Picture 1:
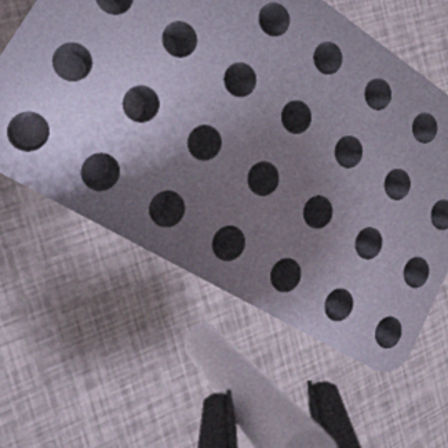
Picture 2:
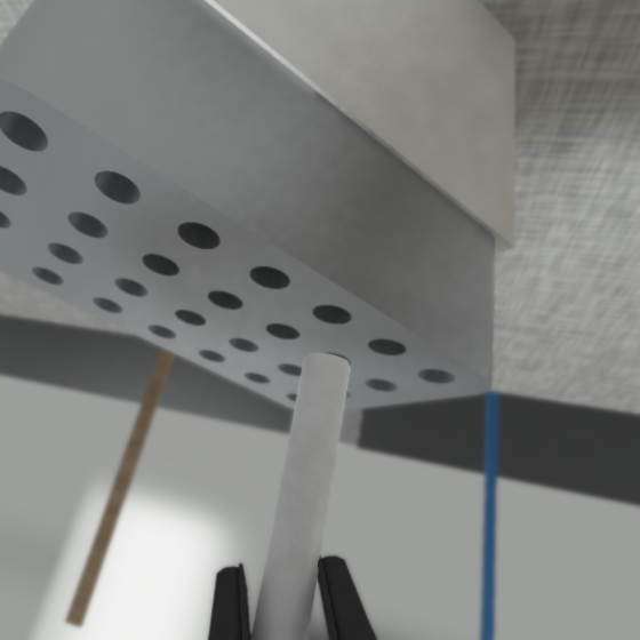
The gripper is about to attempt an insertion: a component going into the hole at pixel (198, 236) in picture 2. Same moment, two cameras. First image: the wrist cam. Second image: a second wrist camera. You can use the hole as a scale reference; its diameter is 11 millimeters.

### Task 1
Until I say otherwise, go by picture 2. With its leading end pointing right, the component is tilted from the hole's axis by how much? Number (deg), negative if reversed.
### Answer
-2
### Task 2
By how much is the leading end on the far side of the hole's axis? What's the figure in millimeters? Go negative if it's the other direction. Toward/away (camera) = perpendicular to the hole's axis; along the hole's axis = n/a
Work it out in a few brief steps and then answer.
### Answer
Picture 2: leading end at x=327, y=359, hole at x=198, y=236
Picture 1: leading end at x=202, y=341, hole at x=285, y=275
Let g be the gap along the axis, d the offset away from picture 2's camera, and s the offset to the right in picture 2
s ≈ 35.3 mm
In picture 2 it looks 14.8 mm out along the axis: 0.84 g + 0.53 d - 0.09 s = 14.8
In picture 1 it looks 24.8 mm across the axis (down is positive): -0.85 d + 0.53 s = 24.8
Solving: g = 25.9 mm, d = -7.2 mm
Final answer: -7.2
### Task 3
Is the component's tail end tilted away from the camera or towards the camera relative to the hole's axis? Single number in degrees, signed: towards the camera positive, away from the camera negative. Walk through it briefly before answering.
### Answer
If it were straight, the component would be seen about 67° from end-on
It's seen about 74° from end-on
Its tail end leans 74 - 67 = 7° away from the camera, so its leading end points towards the camera
Final answer: -7
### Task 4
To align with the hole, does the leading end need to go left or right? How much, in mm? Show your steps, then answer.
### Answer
Leading end at x=327, y=359, hole at x=198, y=236
Gap along the axis ≈ 25.7 mm
Pushed straight in, it lands at x=346, y=258
Its miss has a component of 148.0 px right
Scale that way ≈ 4.2 px/mm
Offset = 148.0 / 4.2 = 35.2 mm
Final answer: left, 35.2 mm
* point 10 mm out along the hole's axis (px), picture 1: x=300, y=284
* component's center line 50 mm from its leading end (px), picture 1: x=285, y=437
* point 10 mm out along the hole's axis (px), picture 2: x=186, y=269
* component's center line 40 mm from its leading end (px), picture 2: x=290, y=571
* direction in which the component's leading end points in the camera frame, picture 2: [0.24, -0.90, 0.36]
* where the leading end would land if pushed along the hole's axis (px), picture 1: x=177, y=306
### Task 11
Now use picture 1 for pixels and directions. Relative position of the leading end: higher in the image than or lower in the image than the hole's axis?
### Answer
lower
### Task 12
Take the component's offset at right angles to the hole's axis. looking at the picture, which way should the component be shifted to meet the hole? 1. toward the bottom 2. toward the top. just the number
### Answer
2
